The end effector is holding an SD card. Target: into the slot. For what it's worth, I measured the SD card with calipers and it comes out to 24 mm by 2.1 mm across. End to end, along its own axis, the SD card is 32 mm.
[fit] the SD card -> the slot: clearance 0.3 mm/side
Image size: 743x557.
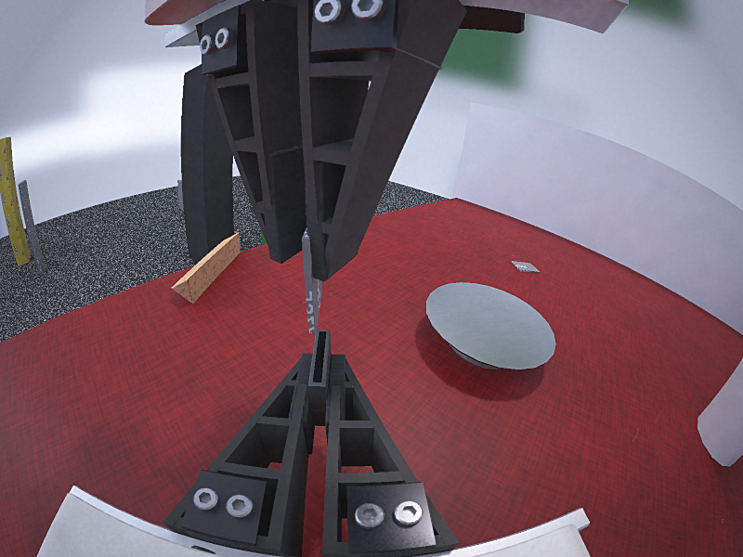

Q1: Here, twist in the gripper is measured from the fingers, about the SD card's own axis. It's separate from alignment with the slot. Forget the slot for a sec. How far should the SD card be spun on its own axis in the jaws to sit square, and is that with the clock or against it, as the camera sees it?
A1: 32 degrees with the clock
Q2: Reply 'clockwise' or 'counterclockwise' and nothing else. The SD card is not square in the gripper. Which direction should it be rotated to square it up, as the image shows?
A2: clockwise
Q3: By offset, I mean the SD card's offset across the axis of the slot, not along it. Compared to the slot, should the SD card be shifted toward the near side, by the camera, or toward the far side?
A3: Toward the near side, 11.4 mm.
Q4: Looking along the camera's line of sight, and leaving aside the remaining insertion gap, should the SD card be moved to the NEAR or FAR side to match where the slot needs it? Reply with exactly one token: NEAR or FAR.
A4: NEAR
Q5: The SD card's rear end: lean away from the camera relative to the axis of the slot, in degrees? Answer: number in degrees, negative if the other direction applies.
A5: 0
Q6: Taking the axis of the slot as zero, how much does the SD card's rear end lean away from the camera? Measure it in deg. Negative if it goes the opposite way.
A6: 0
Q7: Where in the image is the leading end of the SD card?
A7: (316, 311)
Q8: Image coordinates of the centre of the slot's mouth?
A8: (320, 354)
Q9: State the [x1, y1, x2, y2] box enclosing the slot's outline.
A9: [312, 331, 326, 382]
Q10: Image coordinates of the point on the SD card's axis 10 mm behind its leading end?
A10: (314, 286)
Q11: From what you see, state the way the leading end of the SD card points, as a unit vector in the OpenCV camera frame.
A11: [-0.05, 0.88, 0.48]
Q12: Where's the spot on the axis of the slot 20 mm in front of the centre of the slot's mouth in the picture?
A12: (316, 306)
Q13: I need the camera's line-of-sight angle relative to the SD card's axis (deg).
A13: 54°
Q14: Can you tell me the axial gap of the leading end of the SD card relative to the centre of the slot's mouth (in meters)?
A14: 0.0100 m
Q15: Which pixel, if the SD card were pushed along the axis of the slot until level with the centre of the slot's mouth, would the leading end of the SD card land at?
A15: (317, 332)
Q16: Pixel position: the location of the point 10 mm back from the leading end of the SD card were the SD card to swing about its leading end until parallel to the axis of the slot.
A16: (314, 286)
